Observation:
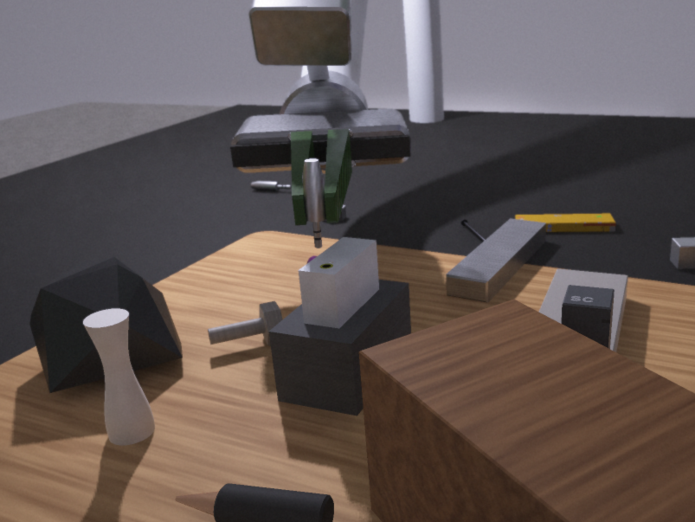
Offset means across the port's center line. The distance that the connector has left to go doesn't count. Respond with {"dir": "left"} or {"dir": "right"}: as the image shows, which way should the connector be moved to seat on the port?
{"dir": "right"}
